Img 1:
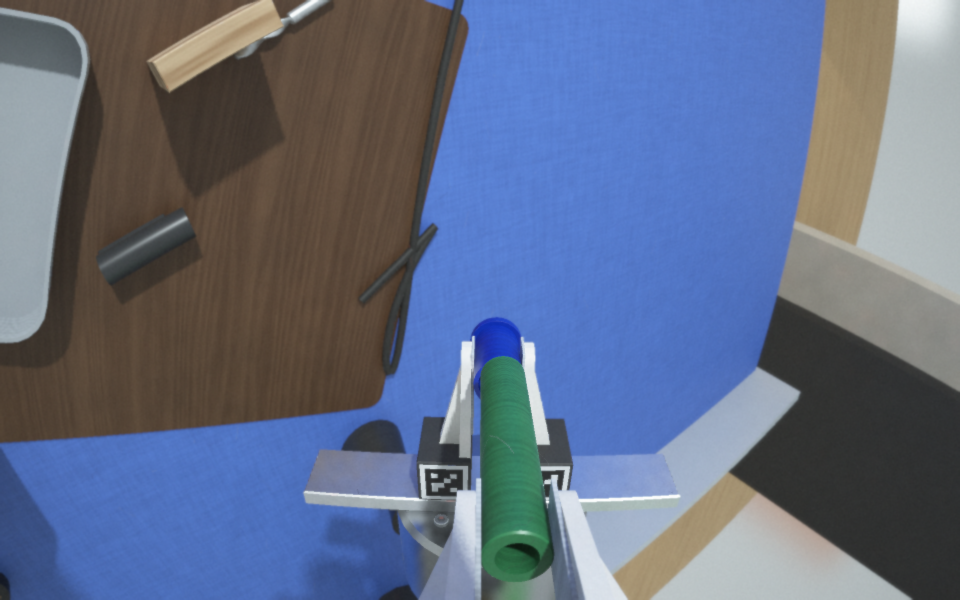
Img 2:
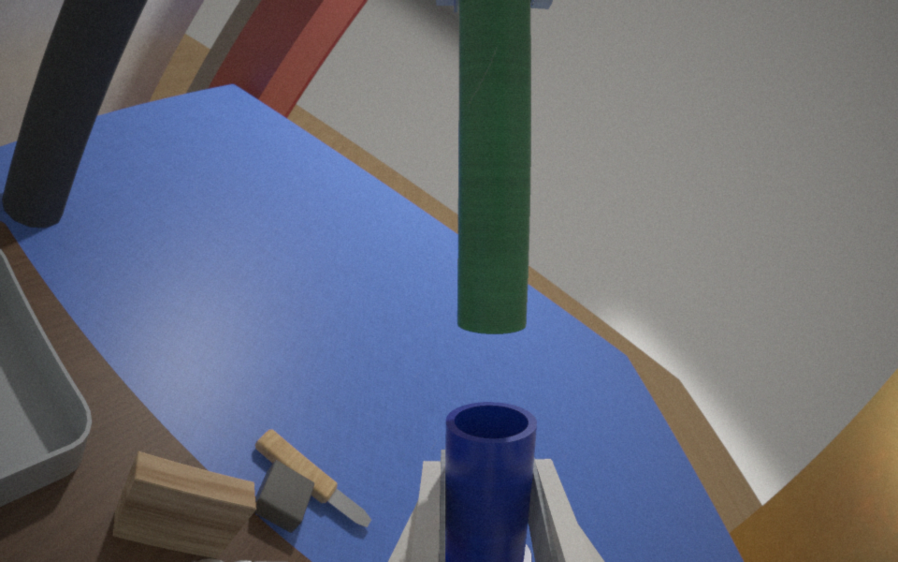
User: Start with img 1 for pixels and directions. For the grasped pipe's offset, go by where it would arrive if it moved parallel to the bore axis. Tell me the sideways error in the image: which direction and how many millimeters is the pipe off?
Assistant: Right, 1.2 mm

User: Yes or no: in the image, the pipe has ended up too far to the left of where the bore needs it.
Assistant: No

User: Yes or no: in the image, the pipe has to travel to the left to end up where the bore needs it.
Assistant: Yes

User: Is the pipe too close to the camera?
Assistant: Yes.

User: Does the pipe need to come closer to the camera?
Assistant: No.

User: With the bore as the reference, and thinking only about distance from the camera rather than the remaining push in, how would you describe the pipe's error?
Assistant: Closer to the camera than the target
